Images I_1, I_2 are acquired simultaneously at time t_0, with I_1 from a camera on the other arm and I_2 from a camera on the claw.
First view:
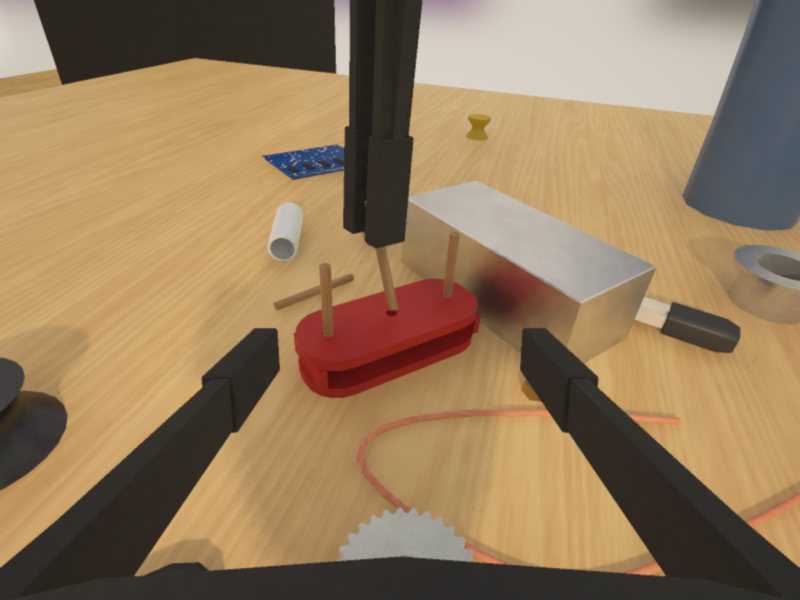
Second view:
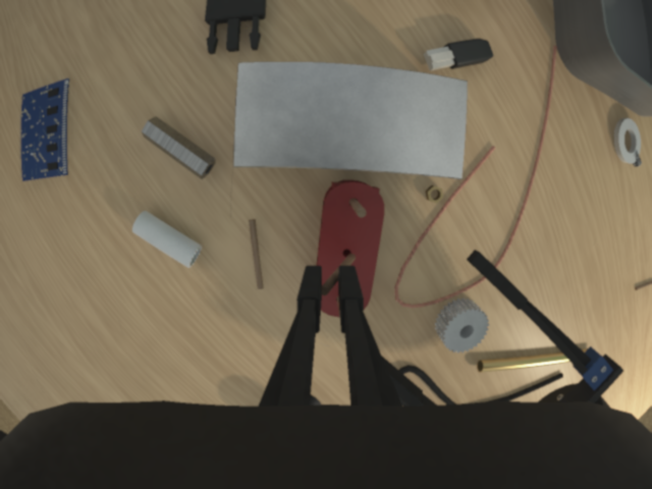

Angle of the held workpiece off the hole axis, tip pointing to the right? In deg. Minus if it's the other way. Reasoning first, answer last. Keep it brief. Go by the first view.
Tip at [393, 308]
20 mm back along its center line: [383, 261]
If it were straight, that would be at [395, 266]
The difference has a component of 12.6 px to the left
At about 2.57 px/mm, that's 12.6 / 2.57 = 4.9 mm
Its rear end leans asin(4.9 / 20) = 14° that way, so its tip points to the right
=> 14
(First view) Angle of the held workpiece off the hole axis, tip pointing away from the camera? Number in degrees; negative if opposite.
-16
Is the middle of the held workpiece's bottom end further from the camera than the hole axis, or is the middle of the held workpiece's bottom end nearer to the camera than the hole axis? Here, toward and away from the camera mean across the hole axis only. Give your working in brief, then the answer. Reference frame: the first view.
The first view: tip at [393, 308], hole at [391, 312]
The second view: tip at [351, 257], hole at [346, 253]
Let g be the gap along the axis, d the offset away from the first view's camera, and s the offset to the right in the first view
s ≈ 0.6 mm
In the first view it looks 1.8 mm out along the axis: 0.8 g + 0.59 d = 1.8
In the second view it looks 2.9 mm out along the axis: 0.32 g - 0.78 d - 0.53 s = 2.9
Solving: g = 4.1 mm, d = -2.5 mm
=> nearer
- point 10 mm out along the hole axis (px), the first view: [392, 292]
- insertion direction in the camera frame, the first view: [-0.05, 0.82, 0.57]
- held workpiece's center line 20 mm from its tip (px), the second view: [341, 270]
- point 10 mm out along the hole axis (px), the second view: [348, 259]
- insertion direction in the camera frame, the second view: [-0.04, -0.29, 0.96]
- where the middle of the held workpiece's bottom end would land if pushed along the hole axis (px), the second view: [351, 254]
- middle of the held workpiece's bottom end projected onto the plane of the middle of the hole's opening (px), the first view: [393, 316]
